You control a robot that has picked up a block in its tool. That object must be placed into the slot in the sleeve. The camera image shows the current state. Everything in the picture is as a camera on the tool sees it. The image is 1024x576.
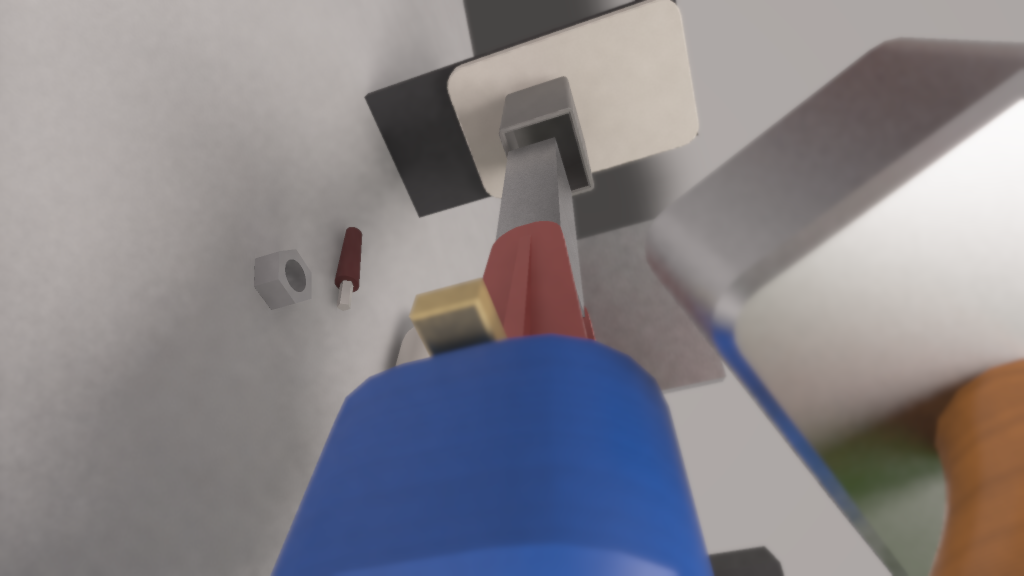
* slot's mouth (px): (547, 160)
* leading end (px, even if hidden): (540, 172)
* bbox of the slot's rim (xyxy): [504, 113, 588, 203]
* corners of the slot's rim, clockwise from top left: (504, 134), (568, 113), (588, 186), (528, 203)
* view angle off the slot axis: 20 degrees
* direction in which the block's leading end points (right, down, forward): [0.04, -0.53, 0.84]
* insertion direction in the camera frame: [0.04, -0.53, 0.84]
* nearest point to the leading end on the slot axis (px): (547, 169)
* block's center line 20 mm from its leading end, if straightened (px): (540, 191)
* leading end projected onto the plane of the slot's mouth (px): (540, 163)
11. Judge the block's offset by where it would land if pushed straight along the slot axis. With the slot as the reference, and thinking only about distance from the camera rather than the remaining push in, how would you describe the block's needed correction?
Closer to the camera
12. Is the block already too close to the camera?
No
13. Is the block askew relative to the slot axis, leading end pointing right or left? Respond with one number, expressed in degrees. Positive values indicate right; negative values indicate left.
0
